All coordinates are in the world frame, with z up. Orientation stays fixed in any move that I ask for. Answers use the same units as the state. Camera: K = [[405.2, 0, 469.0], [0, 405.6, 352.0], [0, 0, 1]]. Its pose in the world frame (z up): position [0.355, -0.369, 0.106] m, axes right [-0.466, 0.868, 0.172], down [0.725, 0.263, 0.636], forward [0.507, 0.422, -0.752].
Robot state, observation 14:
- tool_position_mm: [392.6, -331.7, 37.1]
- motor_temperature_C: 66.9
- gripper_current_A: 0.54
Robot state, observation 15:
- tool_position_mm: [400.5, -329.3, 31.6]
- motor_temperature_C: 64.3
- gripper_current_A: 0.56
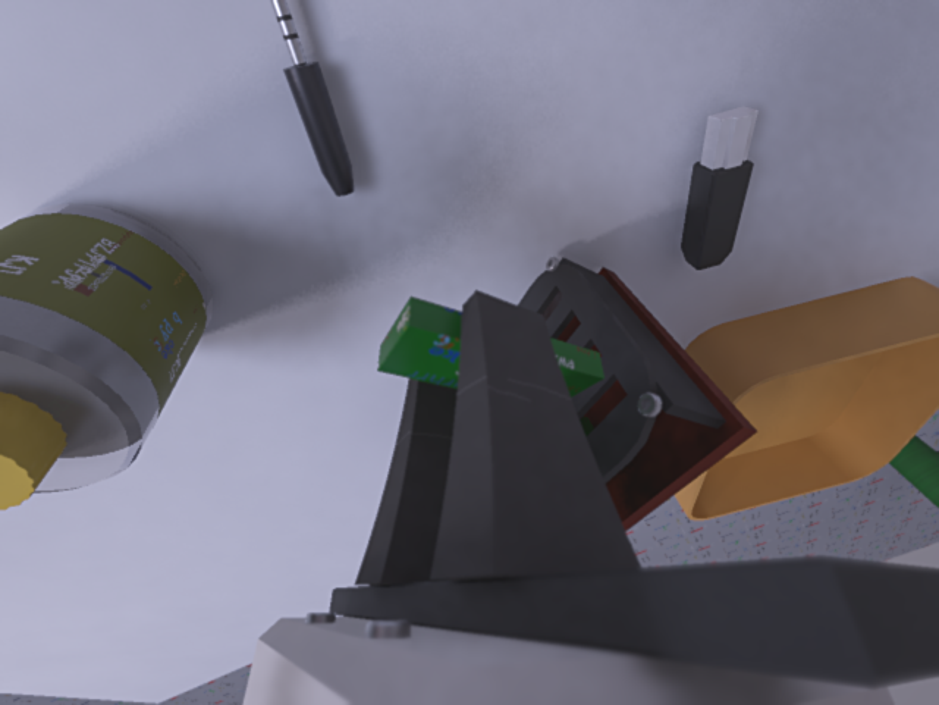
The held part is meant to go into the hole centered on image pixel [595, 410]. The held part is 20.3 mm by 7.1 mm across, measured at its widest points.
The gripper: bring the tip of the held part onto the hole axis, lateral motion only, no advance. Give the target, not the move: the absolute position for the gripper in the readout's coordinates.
[406.8, -329.3, 32.4]
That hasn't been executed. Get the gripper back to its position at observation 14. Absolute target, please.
[392.6, -331.7, 37.1]
